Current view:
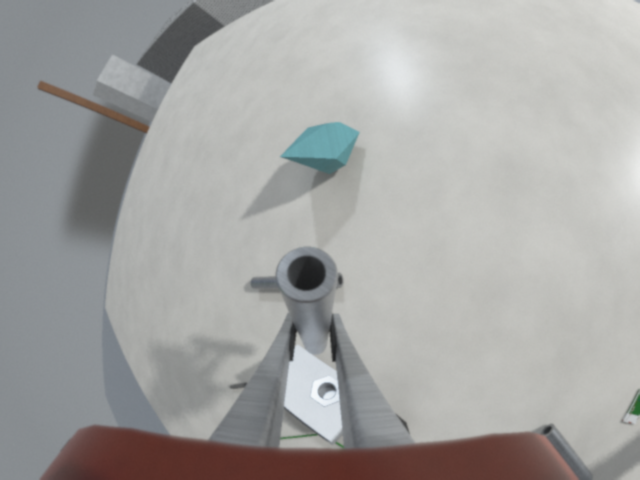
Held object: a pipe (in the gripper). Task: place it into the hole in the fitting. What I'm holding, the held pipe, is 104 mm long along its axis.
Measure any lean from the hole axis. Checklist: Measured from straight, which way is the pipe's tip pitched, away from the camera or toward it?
The tip is pitched 18.8° away from the camera.

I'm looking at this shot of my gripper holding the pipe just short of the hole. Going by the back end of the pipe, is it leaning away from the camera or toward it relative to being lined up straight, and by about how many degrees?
Toward the camera, 18.8°

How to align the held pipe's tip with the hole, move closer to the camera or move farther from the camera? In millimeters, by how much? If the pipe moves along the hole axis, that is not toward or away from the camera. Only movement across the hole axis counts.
10 mm closer

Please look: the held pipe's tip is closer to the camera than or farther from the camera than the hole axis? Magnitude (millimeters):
10 mm farther

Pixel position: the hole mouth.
[326, 390]

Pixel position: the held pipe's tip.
[315, 343]

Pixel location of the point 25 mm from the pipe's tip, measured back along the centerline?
[314, 336]

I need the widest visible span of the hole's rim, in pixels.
18

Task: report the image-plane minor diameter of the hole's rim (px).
16

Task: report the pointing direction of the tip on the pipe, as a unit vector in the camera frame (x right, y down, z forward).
[0.00, 0.53, 0.85]

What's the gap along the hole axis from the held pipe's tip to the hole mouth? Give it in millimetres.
Unclear at this size: probably 54 to 77 mm. A closer look would help.

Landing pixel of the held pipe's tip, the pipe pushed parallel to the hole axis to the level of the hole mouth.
[325, 380]

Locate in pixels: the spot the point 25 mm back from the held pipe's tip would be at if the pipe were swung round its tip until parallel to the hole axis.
[310, 322]
